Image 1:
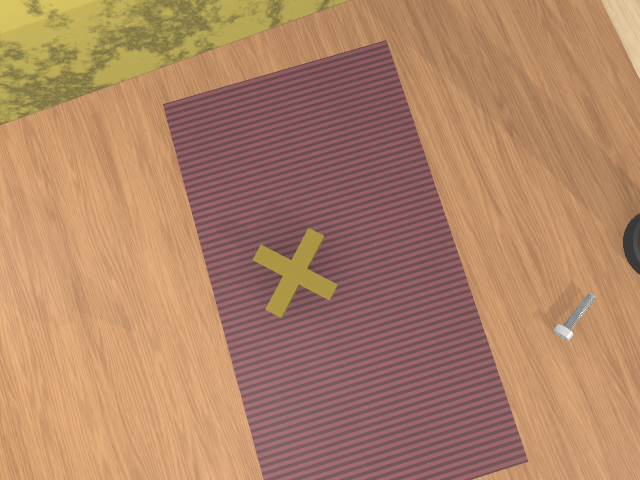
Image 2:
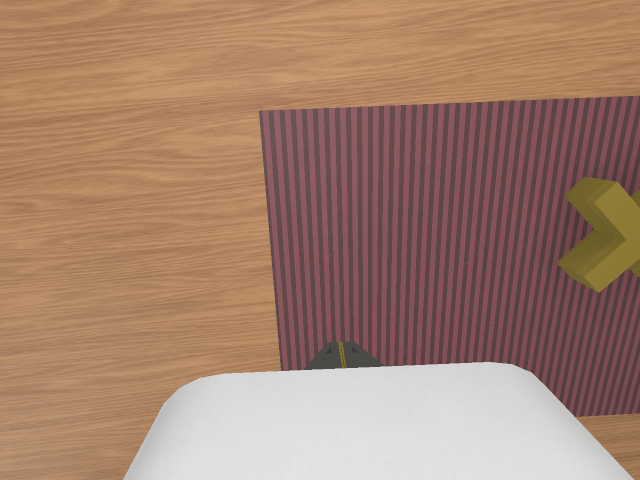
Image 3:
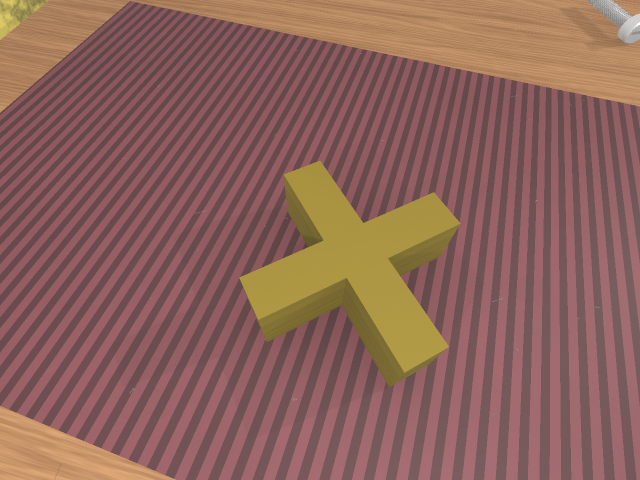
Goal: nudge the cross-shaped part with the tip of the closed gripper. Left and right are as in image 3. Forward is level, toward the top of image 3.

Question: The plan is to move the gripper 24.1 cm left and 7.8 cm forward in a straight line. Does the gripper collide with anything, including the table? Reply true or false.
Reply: false
